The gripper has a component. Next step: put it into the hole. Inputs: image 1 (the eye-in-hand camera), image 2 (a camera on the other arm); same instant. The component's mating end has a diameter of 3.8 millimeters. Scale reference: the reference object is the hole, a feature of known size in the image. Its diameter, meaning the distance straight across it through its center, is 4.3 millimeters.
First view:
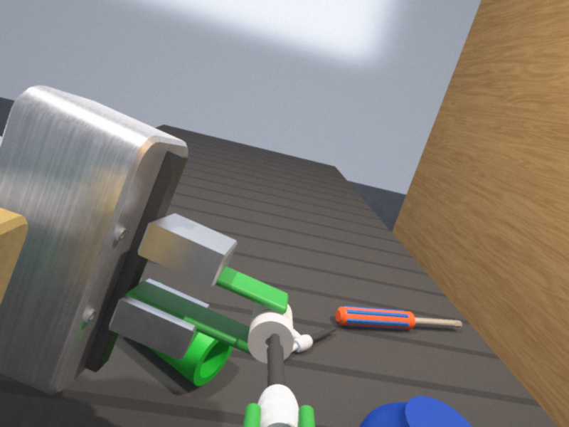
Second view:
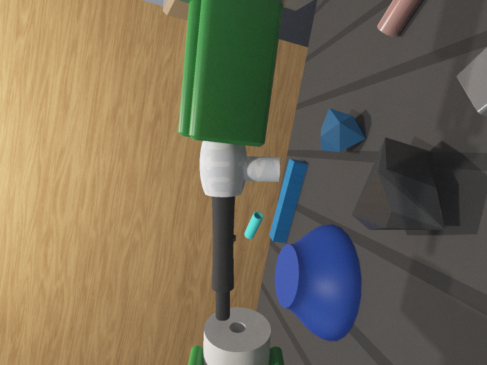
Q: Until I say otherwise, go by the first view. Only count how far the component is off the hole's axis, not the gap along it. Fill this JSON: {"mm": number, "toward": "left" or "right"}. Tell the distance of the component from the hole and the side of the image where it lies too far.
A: {"mm": 1.4, "toward": "right"}

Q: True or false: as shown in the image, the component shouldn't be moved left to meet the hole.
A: False

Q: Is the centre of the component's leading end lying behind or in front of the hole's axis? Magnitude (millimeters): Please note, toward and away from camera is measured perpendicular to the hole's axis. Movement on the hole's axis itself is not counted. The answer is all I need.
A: In front, 3.7 mm

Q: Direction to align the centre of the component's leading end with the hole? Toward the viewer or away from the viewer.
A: Away

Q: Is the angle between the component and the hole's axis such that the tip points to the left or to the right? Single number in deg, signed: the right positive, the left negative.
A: -2
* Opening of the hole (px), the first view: (270, 342)
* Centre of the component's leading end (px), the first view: (274, 337)
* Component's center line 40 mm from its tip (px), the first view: (277, 417)
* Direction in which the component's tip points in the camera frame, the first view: [-0.05, -0.16, 0.99]
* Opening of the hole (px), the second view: (237, 327)
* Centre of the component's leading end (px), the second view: (222, 316)
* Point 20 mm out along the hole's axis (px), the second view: (239, 256)
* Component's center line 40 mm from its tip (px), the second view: (223, 164)
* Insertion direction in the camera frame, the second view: [-0.03, 0.98, 0.19]
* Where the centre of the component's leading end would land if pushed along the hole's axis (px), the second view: (222, 327)
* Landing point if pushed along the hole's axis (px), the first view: (274, 333)

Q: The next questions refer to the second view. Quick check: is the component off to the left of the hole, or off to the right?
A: It's off to the left.

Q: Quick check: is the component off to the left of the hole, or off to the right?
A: It's off to the left.

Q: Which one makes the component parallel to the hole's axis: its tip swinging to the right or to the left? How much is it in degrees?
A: Left, 1°
